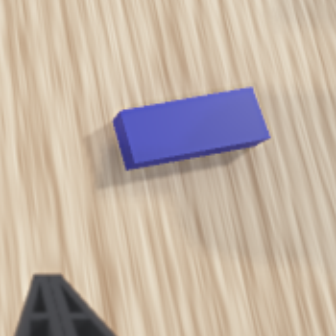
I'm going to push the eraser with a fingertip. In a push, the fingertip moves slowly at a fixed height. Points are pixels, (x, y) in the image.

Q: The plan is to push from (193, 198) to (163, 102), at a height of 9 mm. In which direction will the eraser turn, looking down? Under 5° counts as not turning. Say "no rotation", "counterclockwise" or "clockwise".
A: clockwise

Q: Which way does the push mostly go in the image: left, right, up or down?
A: up
